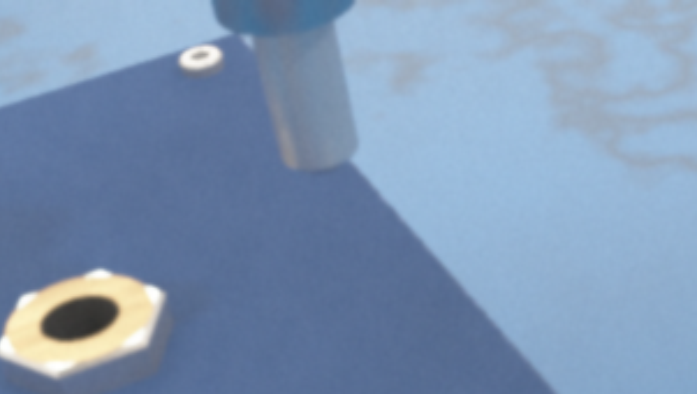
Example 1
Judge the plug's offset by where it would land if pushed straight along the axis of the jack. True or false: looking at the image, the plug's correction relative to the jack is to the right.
False
